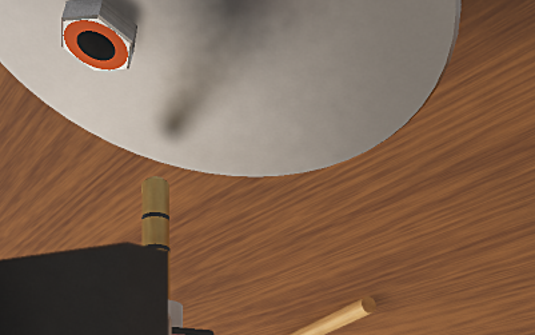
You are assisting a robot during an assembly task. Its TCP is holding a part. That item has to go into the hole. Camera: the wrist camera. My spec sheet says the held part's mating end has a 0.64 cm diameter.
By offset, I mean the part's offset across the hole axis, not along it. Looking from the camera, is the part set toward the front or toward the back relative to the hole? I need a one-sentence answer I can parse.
It is set toward the back.
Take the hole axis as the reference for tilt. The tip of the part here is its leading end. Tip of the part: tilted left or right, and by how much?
Left by 13.4°
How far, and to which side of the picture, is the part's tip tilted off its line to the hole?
13.4° to the left
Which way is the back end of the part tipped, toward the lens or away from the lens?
Away from the lens
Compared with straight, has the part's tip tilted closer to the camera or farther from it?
Closer to the camera.
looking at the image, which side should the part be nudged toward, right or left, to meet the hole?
left
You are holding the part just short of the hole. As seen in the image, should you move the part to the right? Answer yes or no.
No
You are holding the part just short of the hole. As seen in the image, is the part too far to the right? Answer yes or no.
Yes
